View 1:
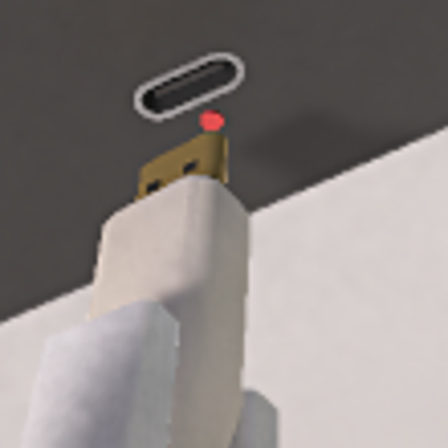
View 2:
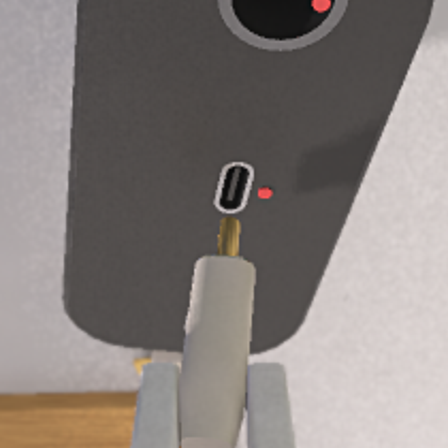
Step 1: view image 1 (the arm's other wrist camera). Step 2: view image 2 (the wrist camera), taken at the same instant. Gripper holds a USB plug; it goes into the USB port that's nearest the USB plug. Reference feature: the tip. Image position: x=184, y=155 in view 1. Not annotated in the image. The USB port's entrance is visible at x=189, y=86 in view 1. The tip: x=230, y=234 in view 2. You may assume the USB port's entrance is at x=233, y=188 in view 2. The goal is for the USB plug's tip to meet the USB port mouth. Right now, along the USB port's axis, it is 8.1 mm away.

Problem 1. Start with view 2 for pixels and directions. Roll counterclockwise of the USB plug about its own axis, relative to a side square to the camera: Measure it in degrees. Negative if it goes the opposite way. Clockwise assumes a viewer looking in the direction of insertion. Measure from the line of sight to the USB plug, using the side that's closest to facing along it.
3
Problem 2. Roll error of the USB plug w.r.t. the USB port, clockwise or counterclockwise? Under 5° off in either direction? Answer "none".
counterclockwise
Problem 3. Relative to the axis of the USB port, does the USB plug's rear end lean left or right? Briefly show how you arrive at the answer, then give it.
Tip at x=230, y=234
20 mm back along its center line: x=215, y=372
If it were straight, that would be at x=232, y=365
The difference has a component of 17.9 px left
At about 8.58 px/mm, that's 17.9 / 8.58 = 2.1 mm
Its rear end leans asin(2.1 / 20) = 6° that way, so its tip points right
Final answer: left
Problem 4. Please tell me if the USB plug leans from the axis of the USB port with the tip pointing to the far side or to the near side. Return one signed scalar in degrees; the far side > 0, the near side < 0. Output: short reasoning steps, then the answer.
If it were straight, the USB plug would be seen about 49° from end-on
It's seen about 54° from end-on
Its rear end leans 54 - 49 = 5° to the far side, so its tip points to the near side
Final answer: -5
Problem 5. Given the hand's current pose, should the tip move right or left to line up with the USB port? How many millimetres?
0.7 mm right
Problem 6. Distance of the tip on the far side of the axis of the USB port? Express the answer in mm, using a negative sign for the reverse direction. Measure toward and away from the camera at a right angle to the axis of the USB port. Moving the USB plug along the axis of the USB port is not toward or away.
0.5
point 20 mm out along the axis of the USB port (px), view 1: x=203, y=278
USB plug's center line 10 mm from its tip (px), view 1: x=173, y=253
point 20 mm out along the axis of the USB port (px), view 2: x=236, y=305
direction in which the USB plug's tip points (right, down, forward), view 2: [0.10, -0.76, 0.64]
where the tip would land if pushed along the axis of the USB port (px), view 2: x=229, y=190
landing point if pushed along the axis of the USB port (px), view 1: x=179, y=84
